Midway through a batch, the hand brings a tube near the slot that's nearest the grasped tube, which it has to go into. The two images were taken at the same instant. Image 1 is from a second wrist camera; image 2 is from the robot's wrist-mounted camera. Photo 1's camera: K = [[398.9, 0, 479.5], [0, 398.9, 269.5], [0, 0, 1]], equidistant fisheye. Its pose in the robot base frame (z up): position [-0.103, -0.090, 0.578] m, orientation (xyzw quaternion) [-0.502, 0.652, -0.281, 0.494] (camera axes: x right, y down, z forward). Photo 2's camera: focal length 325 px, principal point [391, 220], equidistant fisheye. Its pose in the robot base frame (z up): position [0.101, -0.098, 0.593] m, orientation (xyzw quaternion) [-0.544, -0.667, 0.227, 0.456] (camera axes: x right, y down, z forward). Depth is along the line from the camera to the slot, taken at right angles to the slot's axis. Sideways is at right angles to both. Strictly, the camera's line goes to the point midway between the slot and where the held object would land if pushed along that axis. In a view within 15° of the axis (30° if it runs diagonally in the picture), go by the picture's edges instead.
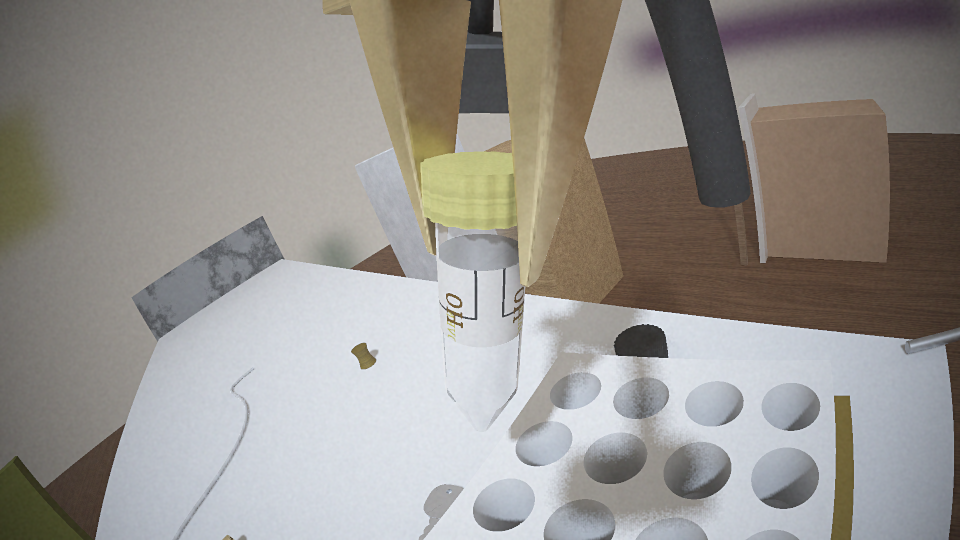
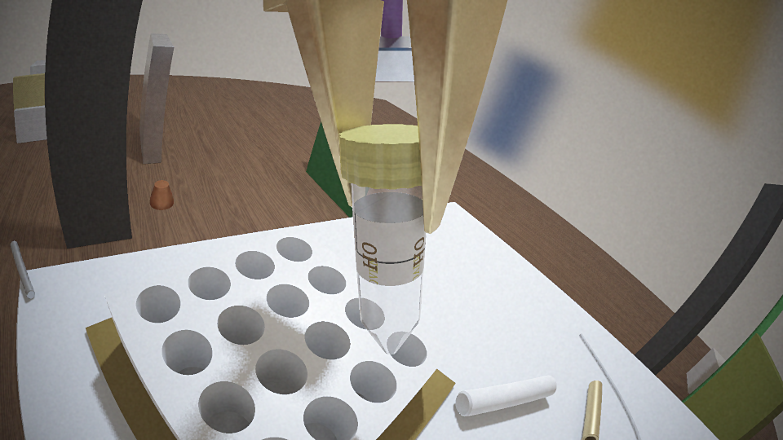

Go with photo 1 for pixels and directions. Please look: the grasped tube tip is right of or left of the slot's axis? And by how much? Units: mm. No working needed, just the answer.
9.1 mm right

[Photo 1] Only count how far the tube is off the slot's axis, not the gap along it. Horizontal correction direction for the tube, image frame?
left

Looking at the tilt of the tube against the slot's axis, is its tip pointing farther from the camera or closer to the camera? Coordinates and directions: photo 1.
Farther

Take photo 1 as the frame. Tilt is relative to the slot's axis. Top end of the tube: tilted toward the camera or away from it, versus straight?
Toward

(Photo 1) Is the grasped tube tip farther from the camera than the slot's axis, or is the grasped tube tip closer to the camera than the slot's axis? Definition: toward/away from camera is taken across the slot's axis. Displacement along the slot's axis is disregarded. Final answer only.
Farther

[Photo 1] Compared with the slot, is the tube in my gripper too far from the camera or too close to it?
It's too far from the camera.

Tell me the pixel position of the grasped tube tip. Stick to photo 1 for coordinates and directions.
[481, 425]

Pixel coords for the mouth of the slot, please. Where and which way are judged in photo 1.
[503, 504]

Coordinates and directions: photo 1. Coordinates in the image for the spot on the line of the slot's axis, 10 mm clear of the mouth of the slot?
[495, 492]

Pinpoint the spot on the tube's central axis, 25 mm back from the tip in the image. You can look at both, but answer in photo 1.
[481, 379]

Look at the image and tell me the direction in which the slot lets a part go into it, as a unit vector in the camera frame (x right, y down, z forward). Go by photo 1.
[0.36, 0.86, 0.35]

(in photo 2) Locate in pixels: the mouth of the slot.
[373, 381]

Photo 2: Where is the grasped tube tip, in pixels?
[390, 349]

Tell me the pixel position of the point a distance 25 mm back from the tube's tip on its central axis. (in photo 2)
[390, 311]

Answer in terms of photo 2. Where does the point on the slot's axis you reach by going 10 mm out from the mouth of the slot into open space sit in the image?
[379, 373]

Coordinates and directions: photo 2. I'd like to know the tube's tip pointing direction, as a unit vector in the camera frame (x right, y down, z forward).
[0.00, 0.89, 0.45]

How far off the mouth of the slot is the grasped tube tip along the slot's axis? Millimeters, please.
44.2 mm

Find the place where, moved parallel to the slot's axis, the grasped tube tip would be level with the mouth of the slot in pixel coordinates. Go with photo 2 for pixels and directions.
[362, 390]

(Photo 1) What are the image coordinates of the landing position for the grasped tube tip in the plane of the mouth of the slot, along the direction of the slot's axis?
[516, 487]

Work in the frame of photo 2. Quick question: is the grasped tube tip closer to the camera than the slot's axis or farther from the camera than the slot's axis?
Closer

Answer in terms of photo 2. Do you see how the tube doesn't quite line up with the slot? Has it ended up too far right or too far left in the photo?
It's ended up too far left.

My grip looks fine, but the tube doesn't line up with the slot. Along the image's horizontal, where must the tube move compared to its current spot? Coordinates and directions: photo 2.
To the right of it.
